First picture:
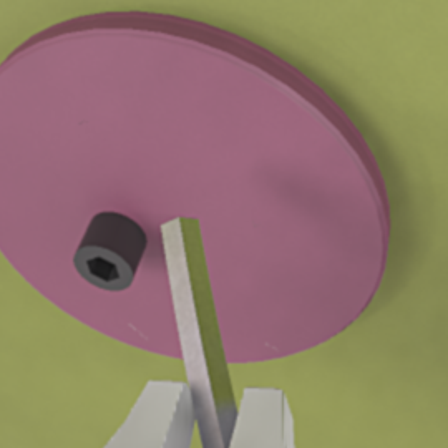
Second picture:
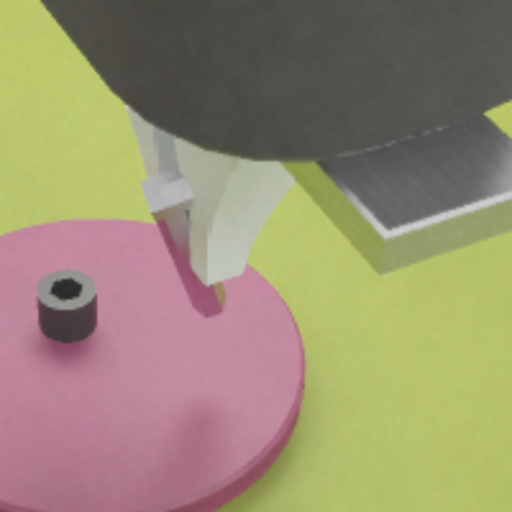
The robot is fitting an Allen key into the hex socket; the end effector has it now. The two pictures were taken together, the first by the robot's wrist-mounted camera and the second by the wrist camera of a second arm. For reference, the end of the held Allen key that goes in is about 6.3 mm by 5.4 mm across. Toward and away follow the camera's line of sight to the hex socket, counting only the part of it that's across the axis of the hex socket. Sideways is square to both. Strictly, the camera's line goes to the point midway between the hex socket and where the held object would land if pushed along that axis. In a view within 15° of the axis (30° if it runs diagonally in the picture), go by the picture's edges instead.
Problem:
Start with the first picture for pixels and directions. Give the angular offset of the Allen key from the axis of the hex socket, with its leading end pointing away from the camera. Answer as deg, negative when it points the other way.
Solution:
-8

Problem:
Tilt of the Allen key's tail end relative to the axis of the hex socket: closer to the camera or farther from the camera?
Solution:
Farther

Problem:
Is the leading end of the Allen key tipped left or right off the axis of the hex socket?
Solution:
Left

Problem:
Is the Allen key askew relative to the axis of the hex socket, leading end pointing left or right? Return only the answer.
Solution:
Left

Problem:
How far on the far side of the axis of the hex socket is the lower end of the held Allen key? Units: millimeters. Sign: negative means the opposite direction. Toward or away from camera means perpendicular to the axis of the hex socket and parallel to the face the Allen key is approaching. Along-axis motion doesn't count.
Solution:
-27

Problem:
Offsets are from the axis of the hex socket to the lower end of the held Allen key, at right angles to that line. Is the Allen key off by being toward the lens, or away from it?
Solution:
Toward the lens, 27 mm.
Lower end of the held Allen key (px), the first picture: (180, 225)
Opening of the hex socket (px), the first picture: (103, 269)
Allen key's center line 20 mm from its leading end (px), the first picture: (204, 358)
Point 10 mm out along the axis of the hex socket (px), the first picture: (84, 314)
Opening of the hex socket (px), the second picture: (66, 289)
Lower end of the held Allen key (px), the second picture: (210, 302)
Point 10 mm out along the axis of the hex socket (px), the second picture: (64, 248)
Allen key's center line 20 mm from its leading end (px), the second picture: (193, 260)
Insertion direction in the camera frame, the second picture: [-0.02, 0.70, 0.71]
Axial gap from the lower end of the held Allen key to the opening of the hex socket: 8 mm
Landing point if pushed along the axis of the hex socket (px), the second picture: (208, 333)
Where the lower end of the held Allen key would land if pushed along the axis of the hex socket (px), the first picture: (194, 189)
